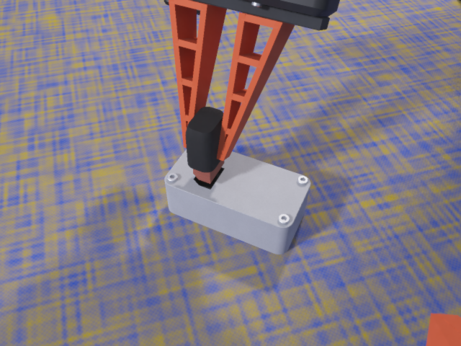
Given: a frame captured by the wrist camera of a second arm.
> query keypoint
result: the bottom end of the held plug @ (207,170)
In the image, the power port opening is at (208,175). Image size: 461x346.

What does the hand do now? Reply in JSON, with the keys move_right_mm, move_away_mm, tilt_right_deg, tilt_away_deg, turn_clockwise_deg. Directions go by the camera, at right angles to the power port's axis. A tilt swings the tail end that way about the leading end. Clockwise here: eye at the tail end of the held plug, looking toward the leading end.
{"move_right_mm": 0.0, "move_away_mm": 0.1, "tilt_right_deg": 0, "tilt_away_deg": 0, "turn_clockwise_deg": 0}
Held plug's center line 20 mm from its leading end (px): (207,146)
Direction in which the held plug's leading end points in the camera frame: [-0.01, 0.68, 0.73]
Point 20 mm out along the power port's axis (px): (207,152)
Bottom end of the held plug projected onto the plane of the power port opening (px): (208,175)
